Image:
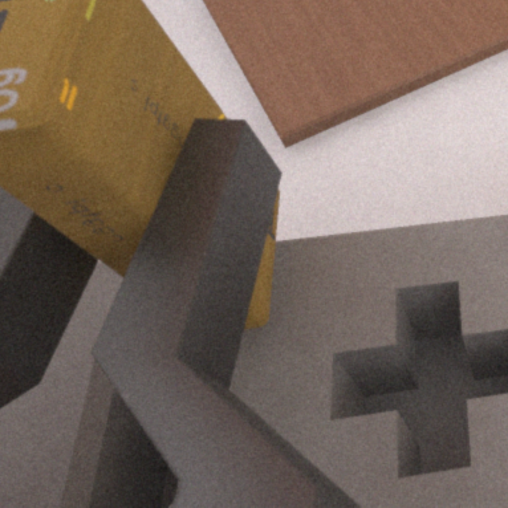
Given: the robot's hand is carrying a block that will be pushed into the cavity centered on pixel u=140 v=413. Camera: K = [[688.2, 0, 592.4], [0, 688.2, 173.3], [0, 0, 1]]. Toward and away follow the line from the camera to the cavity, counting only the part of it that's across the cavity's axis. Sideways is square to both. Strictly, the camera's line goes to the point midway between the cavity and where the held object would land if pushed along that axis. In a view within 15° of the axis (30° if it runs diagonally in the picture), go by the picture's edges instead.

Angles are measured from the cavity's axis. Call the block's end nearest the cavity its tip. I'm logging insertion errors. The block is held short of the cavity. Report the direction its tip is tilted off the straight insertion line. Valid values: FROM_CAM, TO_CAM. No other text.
TO_CAM
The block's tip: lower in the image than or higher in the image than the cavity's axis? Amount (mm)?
20.7 mm higher
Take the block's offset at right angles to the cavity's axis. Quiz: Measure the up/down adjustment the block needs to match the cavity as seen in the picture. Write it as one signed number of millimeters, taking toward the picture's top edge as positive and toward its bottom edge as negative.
-20.7 mm
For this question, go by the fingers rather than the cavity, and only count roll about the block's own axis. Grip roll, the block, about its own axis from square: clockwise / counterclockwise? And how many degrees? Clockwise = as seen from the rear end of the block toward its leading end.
12° counterclockwise
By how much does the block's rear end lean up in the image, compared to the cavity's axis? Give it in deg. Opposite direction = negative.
-3
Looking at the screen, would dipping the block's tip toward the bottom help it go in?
Yes
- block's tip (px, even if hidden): (244, 259)
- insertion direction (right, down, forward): [-0.06, 0.56, 0.83]
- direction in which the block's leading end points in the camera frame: [0.01, 0.55, 0.83]
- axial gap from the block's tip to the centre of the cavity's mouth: 2.1 mm
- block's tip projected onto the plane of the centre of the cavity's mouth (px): (250, 266)
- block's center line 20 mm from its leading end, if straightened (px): (180, 177)
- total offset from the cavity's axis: 21.4 mm
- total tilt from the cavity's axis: 4°
